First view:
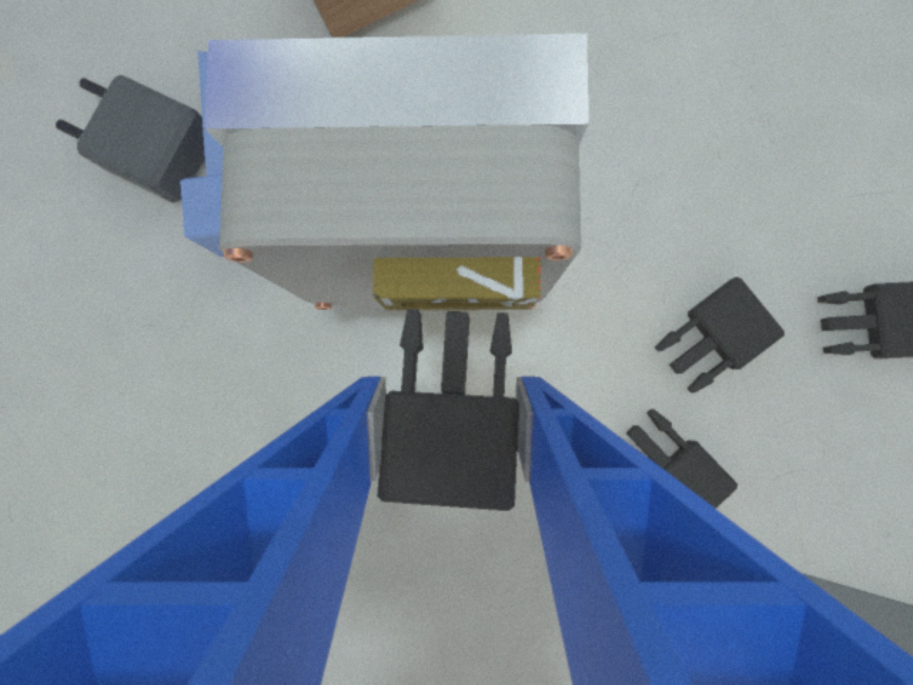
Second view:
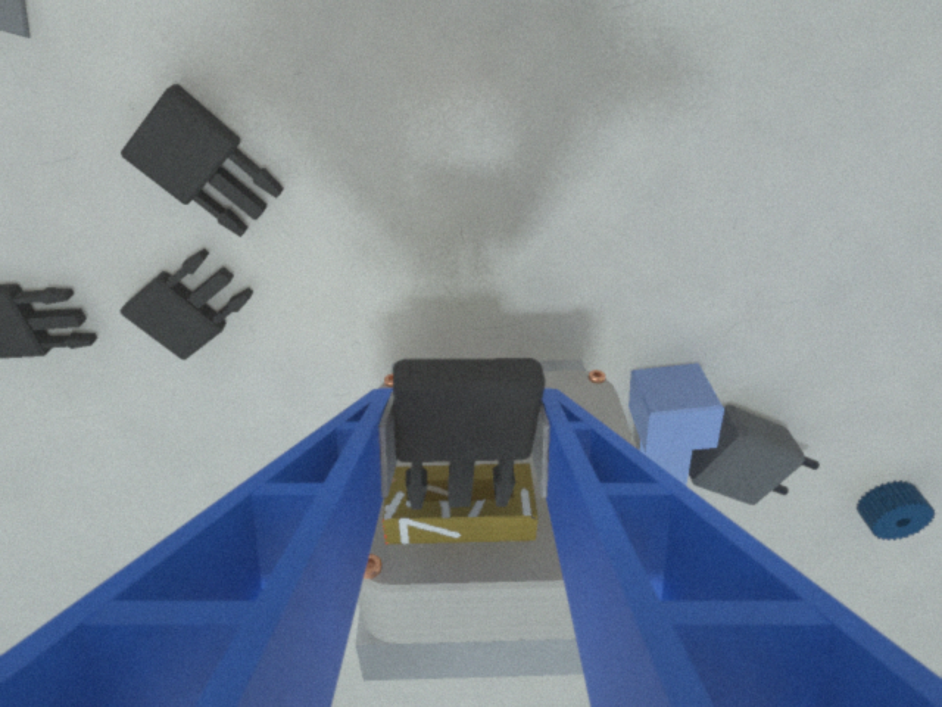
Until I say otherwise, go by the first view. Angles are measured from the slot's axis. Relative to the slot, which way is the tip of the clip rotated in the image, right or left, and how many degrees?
Right, 4 degrees

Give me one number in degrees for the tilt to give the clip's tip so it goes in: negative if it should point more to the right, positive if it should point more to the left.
+4°

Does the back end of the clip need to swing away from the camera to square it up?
Yes

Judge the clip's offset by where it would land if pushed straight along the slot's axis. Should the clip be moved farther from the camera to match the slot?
Yes

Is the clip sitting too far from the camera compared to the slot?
No

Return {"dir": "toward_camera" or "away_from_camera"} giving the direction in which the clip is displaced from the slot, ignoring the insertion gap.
{"dir": "toward_camera"}
